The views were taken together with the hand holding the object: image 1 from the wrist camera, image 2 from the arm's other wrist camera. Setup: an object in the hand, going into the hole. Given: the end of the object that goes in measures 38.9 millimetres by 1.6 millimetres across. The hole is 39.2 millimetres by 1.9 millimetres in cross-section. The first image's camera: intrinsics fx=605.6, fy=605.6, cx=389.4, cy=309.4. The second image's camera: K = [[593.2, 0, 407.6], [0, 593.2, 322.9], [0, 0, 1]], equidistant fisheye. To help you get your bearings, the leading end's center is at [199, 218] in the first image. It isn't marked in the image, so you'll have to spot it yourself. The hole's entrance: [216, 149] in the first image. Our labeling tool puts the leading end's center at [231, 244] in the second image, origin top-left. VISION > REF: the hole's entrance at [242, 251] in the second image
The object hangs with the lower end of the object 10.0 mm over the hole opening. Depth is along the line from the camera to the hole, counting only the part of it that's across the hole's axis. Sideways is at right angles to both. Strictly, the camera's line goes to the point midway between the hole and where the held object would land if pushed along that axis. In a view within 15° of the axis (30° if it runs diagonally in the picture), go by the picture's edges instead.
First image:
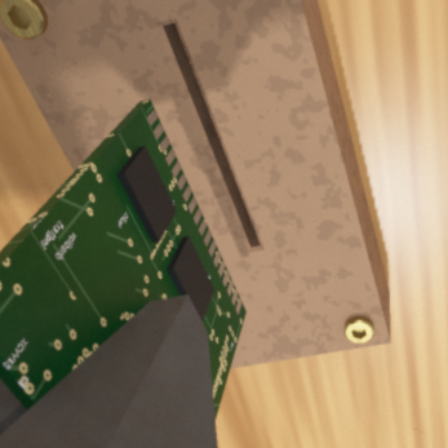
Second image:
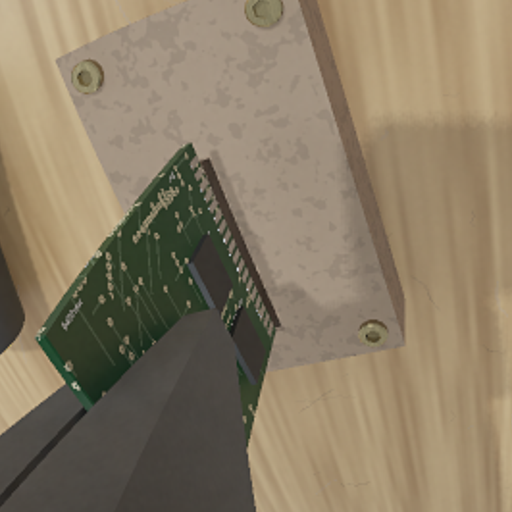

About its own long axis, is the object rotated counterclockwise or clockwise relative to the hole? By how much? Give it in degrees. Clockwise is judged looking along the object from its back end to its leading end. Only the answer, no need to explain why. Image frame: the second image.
counterclockwise, 1°

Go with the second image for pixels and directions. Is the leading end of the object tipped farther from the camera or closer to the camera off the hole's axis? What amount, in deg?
0°

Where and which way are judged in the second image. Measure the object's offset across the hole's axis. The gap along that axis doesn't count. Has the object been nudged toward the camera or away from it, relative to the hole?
Toward it

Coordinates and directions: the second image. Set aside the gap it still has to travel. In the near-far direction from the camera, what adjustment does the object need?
Move it farther from the camera.
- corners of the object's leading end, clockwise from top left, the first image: [140, 101], [151, 99], [246, 310], [238, 312]
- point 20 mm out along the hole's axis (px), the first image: [186, 206]
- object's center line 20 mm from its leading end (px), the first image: [164, 291]
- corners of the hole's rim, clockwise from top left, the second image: [199, 162], [208, 159], [281, 328], [273, 329]
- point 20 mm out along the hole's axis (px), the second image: [216, 313]
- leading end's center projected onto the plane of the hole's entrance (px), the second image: [244, 217]
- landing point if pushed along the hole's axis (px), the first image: [213, 190]
